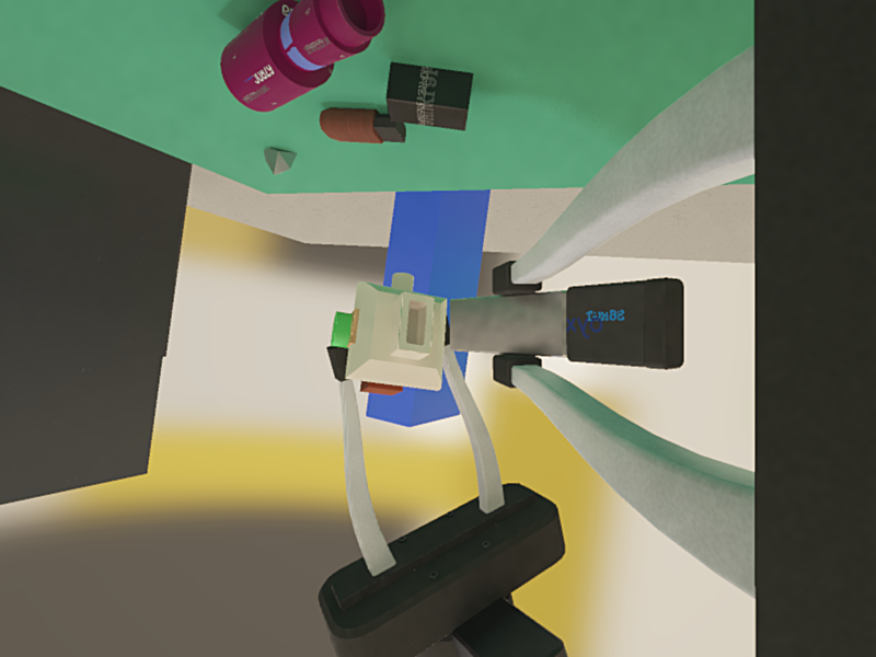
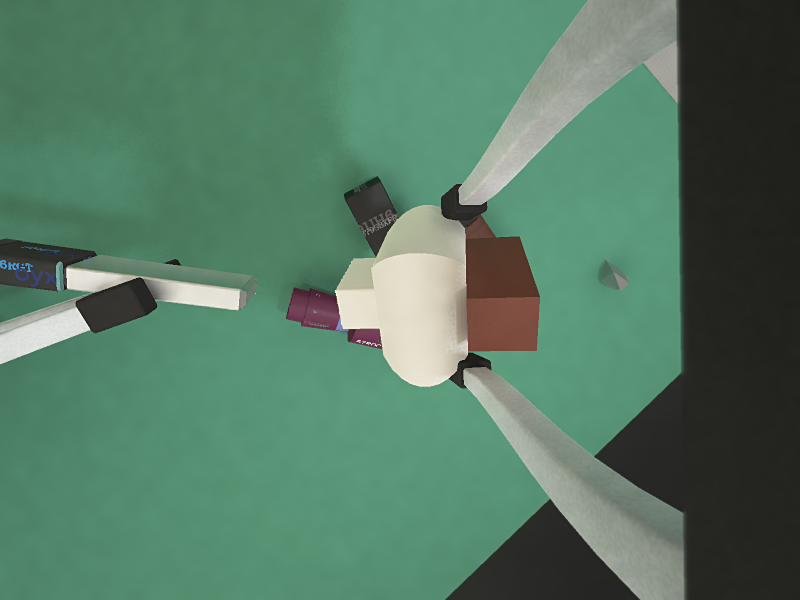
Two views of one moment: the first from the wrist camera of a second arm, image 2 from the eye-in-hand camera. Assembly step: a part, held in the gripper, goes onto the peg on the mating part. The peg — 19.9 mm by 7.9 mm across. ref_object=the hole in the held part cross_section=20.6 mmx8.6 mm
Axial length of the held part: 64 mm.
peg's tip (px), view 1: (455, 324)
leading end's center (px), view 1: (416, 322)
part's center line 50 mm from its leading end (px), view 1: (387, 345)
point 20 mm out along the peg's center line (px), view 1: (425, 325)
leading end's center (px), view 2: (348, 292)
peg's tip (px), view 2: (251, 293)
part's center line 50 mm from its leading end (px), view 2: (486, 288)
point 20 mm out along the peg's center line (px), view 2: (308, 300)
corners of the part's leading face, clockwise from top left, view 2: (353, 257), (359, 293), (342, 330), (334, 290)
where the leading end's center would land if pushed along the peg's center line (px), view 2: (253, 279)
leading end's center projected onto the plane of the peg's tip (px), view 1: (464, 321)
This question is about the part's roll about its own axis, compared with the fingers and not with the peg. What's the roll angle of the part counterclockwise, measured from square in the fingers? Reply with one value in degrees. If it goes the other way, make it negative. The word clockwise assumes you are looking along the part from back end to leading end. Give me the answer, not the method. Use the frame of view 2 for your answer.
26.5
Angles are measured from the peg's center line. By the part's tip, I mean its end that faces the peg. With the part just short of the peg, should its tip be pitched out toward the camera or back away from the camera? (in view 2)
Out toward the camera
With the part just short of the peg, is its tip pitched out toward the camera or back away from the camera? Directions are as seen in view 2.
Back away from the camera
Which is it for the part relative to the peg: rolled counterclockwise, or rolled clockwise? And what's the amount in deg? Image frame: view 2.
counterclockwise, 12.0°
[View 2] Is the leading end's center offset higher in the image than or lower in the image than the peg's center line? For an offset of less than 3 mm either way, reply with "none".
higher
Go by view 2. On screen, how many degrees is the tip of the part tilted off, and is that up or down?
8.8°, down
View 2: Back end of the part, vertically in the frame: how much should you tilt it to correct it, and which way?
8.8°, down
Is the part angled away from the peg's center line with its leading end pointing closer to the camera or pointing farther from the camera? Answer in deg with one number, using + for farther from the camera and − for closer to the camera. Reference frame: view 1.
-13.9
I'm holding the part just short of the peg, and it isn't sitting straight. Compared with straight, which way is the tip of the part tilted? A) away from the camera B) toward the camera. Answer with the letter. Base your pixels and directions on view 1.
B
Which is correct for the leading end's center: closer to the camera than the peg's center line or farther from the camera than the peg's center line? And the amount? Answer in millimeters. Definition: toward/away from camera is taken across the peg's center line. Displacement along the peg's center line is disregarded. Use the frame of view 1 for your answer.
farther, 5 mm
